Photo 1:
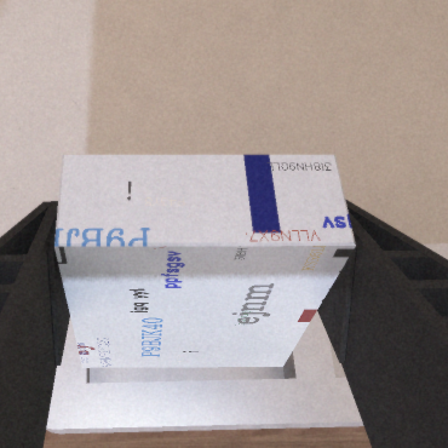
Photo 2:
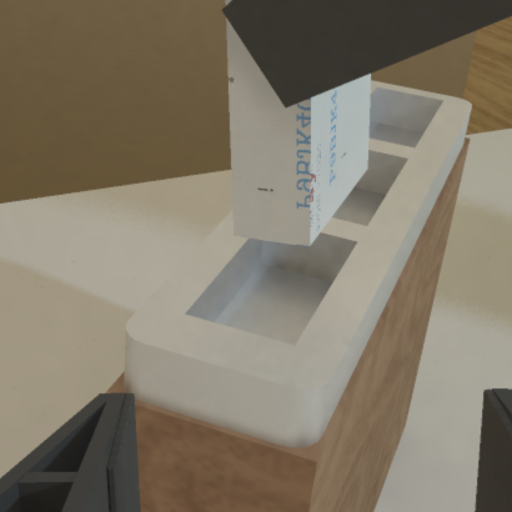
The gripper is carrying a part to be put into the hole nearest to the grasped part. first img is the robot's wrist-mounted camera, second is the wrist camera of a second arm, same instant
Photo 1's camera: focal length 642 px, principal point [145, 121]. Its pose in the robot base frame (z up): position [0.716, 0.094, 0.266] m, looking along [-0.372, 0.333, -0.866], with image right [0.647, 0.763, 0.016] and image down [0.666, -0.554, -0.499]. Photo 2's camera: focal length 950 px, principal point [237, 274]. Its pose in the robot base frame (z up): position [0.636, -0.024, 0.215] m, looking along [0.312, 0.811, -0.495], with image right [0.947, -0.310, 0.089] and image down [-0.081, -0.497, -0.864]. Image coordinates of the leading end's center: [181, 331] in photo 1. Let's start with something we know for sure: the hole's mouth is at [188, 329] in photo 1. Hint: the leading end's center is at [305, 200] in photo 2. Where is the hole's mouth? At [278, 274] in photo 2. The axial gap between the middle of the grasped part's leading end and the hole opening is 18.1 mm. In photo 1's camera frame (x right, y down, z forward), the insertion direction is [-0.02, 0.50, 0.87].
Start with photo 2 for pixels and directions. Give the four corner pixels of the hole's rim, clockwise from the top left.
[265, 218], [358, 241], [294, 345], [184, 314]
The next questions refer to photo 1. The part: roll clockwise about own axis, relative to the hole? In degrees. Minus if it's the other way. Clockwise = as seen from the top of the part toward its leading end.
1
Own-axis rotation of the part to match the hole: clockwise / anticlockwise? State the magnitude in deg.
Anticlockwise, 1°
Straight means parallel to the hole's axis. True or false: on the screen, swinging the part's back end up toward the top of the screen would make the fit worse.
True
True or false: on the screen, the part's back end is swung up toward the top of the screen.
True
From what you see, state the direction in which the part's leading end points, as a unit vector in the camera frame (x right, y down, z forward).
[-0.01, 0.60, 0.80]
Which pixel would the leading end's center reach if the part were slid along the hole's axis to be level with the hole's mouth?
[175, 349]
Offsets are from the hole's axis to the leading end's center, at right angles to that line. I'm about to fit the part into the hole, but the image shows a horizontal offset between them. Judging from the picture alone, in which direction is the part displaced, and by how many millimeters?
Left, 2.9 mm.
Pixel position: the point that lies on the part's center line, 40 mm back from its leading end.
[196, 231]
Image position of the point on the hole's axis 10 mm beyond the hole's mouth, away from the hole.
[192, 318]
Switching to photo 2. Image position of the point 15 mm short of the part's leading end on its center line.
[305, 120]
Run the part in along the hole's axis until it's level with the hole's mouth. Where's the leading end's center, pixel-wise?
[293, 287]
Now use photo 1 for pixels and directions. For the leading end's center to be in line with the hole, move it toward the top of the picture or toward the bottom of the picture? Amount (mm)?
Up, 4.1 mm
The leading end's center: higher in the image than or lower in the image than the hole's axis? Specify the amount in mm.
Lower, 4.1 mm
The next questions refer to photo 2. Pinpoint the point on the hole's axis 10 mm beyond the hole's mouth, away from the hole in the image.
[284, 228]
